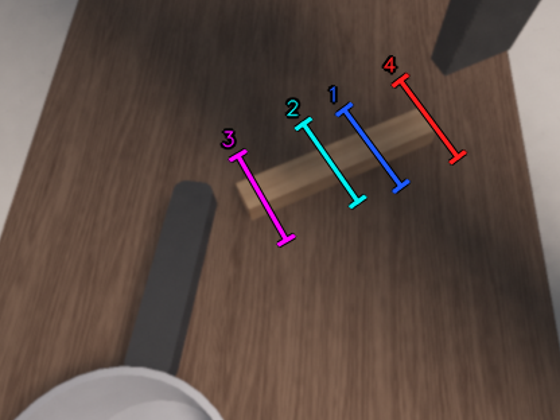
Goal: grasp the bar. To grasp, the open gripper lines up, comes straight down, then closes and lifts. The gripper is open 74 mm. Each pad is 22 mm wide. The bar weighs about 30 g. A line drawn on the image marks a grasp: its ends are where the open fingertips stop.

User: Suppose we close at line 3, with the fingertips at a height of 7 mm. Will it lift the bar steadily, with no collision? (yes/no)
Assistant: yes
